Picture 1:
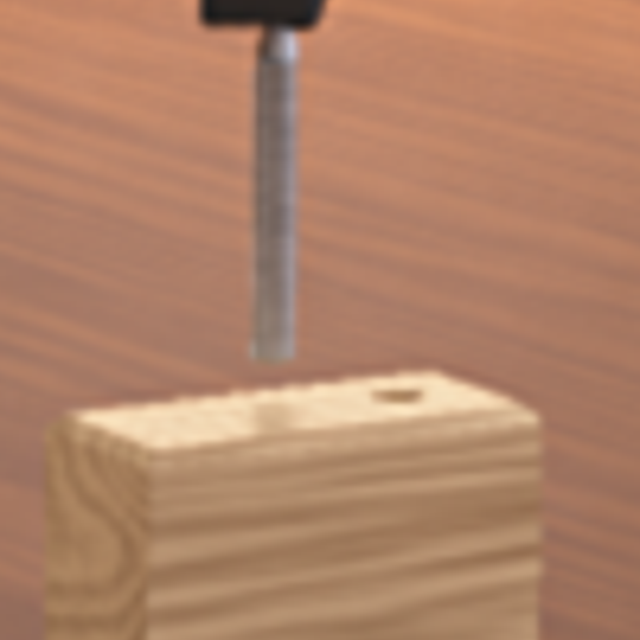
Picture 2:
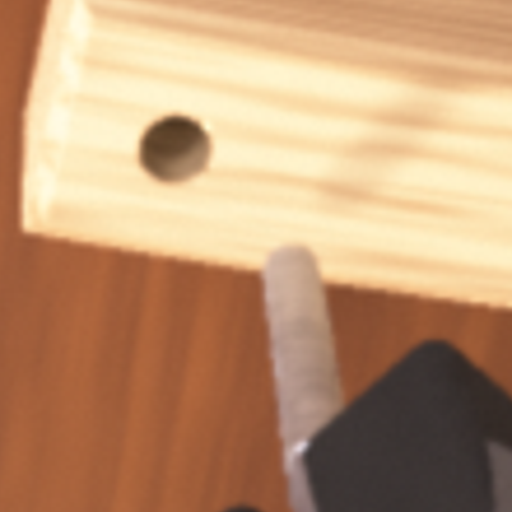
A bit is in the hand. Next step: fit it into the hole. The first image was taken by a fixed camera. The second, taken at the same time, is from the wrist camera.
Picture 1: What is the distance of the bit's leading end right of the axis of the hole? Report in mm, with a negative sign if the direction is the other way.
-10.4
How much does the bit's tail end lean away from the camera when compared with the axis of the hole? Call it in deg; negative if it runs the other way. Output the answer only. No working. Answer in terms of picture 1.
3.3
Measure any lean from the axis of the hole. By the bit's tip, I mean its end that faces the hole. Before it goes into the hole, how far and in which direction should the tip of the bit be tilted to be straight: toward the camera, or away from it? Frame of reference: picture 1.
3.3° away from the camera
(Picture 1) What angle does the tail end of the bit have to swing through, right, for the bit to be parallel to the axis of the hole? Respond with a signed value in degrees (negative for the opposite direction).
-0.2
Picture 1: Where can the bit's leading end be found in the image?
(273, 361)
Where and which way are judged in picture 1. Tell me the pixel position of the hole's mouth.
(397, 395)
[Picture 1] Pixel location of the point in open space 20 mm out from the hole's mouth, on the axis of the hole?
(400, 167)
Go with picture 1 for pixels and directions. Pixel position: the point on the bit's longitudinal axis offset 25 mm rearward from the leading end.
(276, 71)
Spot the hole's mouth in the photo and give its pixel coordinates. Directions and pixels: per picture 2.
(176, 150)
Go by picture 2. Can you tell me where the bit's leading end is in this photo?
(290, 265)
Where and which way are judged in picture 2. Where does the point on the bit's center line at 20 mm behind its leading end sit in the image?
(312, 414)
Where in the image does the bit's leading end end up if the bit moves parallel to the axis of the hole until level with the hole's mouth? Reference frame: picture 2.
(286, 248)
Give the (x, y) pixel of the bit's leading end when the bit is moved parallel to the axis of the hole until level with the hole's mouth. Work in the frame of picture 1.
(272, 393)
